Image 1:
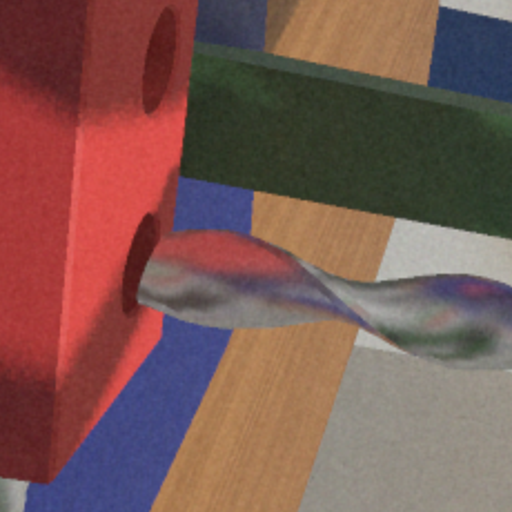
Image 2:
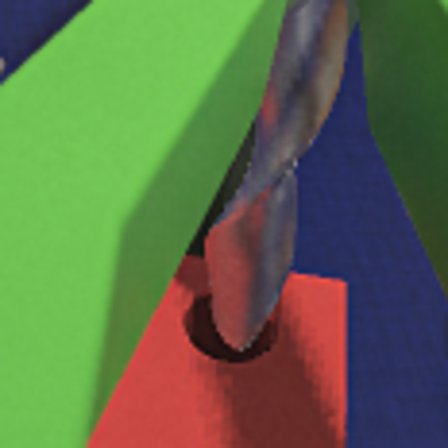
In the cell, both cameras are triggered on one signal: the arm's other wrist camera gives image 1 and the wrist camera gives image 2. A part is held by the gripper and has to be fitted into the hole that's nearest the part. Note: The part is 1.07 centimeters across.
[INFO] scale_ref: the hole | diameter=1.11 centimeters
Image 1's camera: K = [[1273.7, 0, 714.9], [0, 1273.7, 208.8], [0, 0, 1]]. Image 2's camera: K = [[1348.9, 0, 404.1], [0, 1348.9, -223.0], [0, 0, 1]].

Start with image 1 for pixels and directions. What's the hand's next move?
It's lined up and straight, so push it straight in.
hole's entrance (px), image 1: (141, 263)
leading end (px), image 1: (154, 266)
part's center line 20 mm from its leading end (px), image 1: (343, 300)
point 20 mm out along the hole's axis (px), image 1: (330, 297)
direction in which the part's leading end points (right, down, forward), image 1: [-0.97, -0.19, -0.16]
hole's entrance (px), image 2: (230, 324)
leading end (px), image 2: (232, 316)
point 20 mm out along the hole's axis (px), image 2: (263, 192)
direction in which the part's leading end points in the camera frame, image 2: [-0.24, 0.91, 0.34]
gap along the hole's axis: 1.4 mm
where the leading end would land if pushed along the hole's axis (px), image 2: (229, 325)
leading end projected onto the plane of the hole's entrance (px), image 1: (141, 264)
